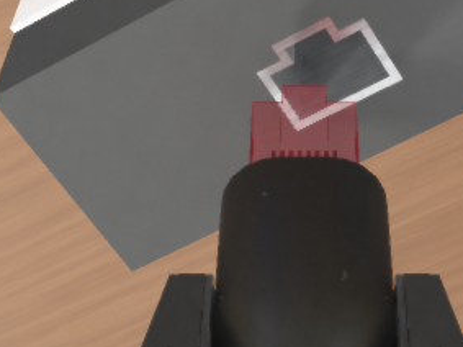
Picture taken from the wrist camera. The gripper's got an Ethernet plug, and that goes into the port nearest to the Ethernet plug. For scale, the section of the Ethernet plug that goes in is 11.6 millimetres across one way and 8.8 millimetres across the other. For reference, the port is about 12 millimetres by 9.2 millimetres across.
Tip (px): [304, 124]
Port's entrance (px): [329, 75]
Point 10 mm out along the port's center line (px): [330, 121]
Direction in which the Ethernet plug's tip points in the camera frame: [0.00, -0.57, 0.82]
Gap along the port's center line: 6.5 mm
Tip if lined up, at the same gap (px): [330, 104]
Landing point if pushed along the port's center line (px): [304, 95]

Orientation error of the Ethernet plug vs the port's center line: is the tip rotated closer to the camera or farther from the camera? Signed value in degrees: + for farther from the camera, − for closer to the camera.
-2.6

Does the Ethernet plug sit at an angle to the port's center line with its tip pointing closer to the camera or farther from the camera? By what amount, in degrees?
2.6 deg closer

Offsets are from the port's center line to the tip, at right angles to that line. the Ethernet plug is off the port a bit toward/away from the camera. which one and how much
away, 2.6 mm

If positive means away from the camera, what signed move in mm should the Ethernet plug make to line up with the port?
-2.6 mm

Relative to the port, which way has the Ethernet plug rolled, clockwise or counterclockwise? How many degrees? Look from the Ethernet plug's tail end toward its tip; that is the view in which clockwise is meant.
30.5 deg clockwise

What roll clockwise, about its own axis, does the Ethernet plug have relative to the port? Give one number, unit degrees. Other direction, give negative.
30.5
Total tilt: 2.6 deg
